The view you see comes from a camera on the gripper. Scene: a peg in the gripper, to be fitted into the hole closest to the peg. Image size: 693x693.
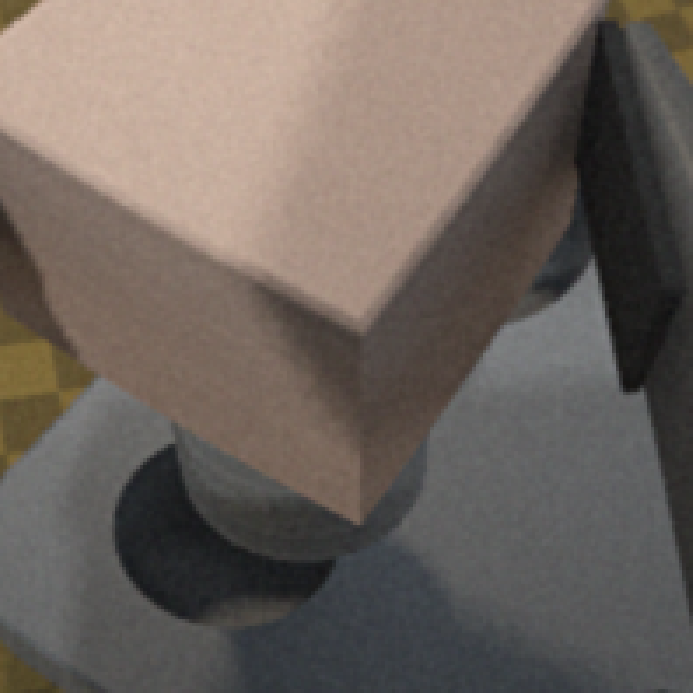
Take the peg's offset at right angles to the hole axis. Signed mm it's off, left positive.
-8.6 mm
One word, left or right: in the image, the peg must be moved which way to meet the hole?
left
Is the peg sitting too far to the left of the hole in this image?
No
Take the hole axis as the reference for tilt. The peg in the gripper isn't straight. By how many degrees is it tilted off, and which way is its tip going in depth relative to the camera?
6°, tip toward the camera
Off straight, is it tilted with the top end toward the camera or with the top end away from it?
Top away
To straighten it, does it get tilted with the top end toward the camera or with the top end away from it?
Top toward
